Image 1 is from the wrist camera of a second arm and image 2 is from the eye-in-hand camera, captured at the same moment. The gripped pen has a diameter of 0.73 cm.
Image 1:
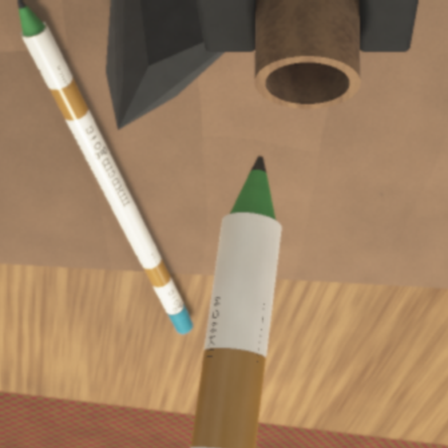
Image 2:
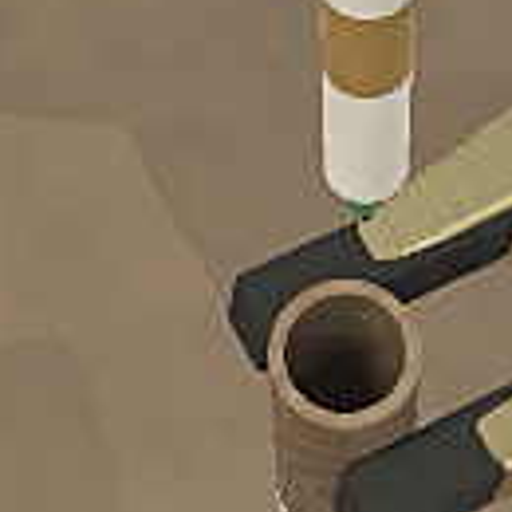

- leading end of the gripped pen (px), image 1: (260, 157)
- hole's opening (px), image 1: (307, 84)
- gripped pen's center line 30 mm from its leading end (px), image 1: (229, 394)
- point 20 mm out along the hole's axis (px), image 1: (307, 226)
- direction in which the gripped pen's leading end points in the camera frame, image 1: [0.10, -0.96, 0.25]
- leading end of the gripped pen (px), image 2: (365, 218)
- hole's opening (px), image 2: (345, 352)
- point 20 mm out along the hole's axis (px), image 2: (345, 269)
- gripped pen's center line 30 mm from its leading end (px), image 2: (367, 28)
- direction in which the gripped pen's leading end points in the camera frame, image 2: [-0.02, 0.67, 0.74]
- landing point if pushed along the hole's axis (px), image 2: (364, 272)
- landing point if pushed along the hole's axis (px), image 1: (261, 63)
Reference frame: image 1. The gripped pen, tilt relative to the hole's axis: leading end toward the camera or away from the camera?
away
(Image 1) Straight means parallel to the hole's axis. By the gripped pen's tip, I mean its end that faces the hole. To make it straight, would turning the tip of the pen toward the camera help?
Yes
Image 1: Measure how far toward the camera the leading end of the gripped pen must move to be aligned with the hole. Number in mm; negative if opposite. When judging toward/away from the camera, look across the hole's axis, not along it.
-5
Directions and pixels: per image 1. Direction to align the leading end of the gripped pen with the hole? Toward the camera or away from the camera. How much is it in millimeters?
away, 5 mm
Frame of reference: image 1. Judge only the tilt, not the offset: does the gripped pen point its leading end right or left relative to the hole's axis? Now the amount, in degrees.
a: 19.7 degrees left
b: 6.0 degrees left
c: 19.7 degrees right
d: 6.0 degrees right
d
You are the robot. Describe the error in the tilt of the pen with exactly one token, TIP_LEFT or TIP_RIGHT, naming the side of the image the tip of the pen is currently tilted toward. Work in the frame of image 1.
TIP_RIGHT
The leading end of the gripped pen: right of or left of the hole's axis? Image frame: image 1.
left
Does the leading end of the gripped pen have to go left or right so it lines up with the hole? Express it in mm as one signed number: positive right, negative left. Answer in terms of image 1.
6
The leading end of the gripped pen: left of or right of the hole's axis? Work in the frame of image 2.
right
